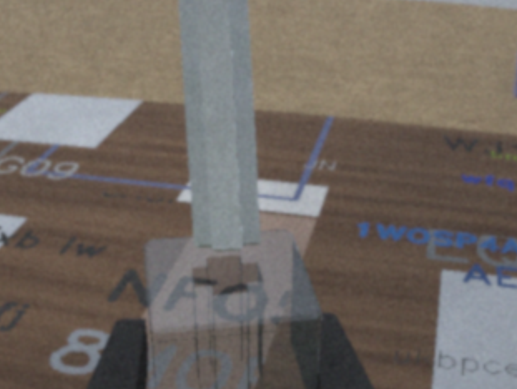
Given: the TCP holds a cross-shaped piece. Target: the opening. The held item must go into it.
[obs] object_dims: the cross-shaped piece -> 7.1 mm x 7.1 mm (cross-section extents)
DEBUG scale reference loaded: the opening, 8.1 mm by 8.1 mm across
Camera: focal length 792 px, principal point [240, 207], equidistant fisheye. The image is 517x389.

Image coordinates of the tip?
[228, 243]

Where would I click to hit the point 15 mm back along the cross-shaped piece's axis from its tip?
[219, 105]

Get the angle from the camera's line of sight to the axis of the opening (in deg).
56

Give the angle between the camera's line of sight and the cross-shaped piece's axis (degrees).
76

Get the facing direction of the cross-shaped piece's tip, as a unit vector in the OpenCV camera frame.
[0.06, 0.98, 0.20]

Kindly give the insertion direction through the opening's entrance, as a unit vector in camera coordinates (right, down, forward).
[0.01, 0.87, 0.49]

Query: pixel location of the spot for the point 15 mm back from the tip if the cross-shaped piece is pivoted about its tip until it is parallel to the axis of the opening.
[225, 115]

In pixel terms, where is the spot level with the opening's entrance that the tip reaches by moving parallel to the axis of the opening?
[229, 298]

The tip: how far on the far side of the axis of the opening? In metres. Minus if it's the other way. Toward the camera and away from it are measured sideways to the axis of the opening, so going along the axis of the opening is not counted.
-0.0049

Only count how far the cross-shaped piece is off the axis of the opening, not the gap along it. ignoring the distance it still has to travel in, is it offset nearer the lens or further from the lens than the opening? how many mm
nearer the lens, 4.9 mm

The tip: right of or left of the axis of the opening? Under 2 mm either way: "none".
none

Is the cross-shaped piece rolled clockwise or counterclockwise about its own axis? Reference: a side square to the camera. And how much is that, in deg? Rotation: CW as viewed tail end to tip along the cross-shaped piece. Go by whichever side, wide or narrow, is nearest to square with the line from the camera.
2 degrees clockwise

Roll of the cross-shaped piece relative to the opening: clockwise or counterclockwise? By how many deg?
8 degrees clockwise

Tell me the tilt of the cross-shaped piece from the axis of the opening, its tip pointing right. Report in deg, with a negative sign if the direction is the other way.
2

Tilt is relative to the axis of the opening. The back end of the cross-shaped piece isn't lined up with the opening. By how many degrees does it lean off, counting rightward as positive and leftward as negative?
-2°

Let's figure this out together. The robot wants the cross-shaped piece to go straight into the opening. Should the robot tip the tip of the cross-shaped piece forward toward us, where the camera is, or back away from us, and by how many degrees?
Back away from us, 18 degrees.

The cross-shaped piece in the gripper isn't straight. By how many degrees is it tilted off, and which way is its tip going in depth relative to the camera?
18°, tip toward the camera
